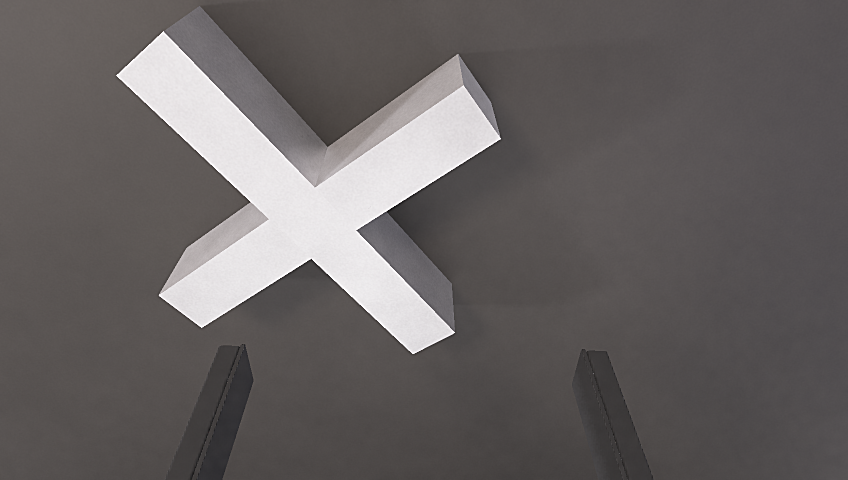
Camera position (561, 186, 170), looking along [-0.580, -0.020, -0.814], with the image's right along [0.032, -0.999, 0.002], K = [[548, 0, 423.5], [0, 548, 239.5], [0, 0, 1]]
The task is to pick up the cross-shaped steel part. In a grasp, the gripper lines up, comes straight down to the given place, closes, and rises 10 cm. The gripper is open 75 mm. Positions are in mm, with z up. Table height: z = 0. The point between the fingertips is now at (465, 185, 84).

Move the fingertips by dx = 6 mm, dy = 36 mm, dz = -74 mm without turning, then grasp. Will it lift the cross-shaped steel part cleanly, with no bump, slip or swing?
Yes

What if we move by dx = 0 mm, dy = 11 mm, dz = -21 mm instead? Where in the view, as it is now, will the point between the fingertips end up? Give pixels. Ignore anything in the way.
(371, 303)

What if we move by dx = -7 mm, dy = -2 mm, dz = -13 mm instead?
(420, 342)

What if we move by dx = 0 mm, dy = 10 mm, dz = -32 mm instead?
(379, 275)

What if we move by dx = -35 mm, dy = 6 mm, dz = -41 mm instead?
(395, 341)

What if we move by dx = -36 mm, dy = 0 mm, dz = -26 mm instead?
(412, 379)

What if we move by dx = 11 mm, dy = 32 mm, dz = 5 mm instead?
(261, 344)

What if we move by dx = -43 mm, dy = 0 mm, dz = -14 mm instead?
(413, 427)
